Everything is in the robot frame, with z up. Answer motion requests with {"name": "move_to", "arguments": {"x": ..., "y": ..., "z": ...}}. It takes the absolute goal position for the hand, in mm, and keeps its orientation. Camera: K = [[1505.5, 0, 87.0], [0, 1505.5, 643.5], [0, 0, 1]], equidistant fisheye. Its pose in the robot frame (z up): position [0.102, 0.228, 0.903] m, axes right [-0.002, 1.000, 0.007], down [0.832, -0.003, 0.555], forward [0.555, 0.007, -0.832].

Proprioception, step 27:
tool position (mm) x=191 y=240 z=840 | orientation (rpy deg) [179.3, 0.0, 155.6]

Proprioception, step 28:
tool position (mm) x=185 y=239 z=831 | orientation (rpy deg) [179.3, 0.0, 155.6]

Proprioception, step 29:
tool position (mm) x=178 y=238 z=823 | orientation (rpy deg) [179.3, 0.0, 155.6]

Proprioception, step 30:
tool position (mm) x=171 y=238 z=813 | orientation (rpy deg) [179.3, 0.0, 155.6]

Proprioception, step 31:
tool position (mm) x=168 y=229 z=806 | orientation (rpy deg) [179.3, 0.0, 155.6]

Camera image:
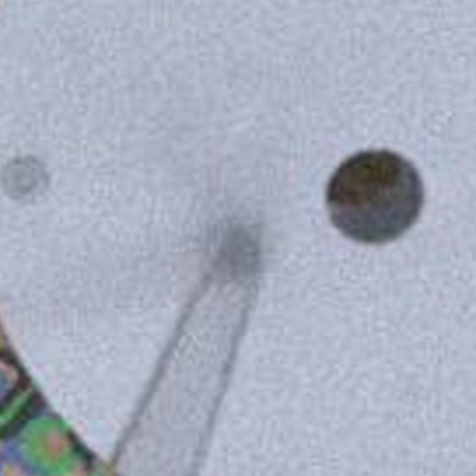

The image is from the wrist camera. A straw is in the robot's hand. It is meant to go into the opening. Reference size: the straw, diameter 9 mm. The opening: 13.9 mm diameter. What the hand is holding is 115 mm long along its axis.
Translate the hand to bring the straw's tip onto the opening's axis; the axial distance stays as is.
{"name": "move_to", "arguments": {"x": 159, "y": 247, "z": 806}}

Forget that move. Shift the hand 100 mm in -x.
{"name": "move_to", "arguments": {"x": 68, "y": 229, "z": 806}}

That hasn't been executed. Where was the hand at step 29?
x=178 y=238 z=823

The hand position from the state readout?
x=168 y=229 z=806
